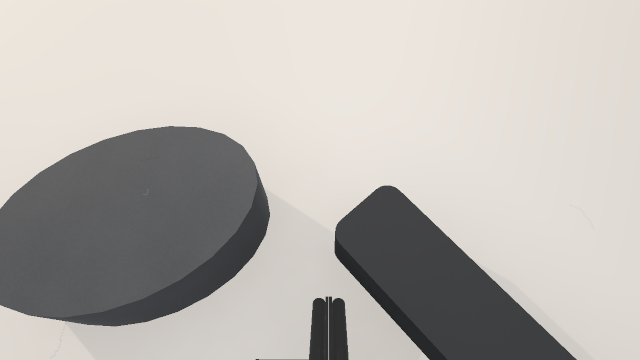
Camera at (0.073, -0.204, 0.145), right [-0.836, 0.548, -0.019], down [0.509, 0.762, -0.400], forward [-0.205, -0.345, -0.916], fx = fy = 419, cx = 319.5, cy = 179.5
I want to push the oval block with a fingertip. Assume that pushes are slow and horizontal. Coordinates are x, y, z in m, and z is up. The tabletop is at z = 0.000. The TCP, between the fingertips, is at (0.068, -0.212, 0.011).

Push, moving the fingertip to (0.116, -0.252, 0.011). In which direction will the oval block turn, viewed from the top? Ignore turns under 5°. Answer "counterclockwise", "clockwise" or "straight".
clockwise
